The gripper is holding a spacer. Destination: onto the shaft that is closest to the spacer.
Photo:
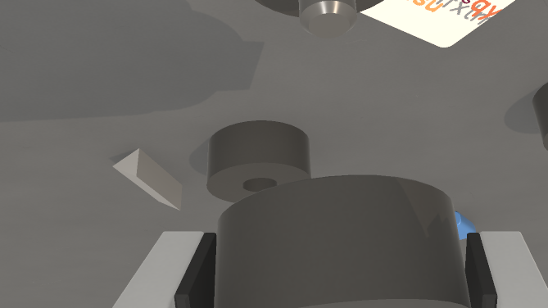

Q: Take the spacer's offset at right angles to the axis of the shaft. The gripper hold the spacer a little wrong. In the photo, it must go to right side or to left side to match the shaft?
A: Right side
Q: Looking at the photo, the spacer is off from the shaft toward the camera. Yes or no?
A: No
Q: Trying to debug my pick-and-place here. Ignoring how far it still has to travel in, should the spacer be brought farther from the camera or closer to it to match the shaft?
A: Closer
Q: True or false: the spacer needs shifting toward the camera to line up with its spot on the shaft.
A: True
